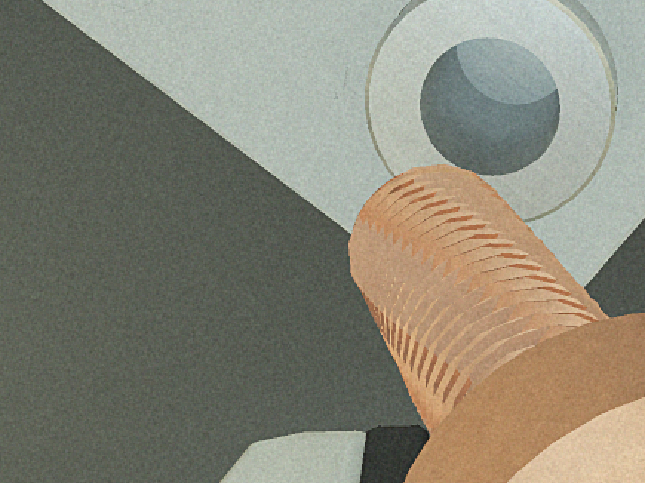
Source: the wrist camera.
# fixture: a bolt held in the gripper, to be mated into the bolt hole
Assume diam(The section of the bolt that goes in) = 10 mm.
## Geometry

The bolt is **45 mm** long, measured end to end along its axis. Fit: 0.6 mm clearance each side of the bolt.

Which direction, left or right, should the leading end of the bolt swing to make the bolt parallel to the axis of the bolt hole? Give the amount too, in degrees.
19° right

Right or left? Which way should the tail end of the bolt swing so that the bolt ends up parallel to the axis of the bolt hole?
Left

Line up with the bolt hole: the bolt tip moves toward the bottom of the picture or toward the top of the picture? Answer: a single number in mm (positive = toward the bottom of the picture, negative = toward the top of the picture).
0.1

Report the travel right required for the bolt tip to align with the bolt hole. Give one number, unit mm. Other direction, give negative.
0.0

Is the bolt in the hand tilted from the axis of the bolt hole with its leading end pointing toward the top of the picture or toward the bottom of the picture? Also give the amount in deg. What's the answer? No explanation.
1° up

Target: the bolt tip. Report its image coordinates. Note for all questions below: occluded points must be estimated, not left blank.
[432, 245]

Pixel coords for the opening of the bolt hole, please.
[490, 107]

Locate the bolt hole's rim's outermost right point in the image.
[560, 107]

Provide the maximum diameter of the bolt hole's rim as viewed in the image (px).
142

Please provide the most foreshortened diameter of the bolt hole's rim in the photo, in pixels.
136

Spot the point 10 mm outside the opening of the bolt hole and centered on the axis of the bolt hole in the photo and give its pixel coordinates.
[477, 138]

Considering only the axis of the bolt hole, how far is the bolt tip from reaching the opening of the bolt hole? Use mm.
Hard to tell from nearly end-on: roughly 28 to 42 mm. A side view would help.

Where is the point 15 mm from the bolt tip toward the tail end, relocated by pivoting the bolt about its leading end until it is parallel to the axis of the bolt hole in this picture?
[393, 338]

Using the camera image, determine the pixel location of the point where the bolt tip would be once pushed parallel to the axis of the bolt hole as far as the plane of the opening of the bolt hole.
[489, 106]

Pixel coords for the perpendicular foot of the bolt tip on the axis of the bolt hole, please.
[432, 247]

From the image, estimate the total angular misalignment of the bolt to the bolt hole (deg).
19
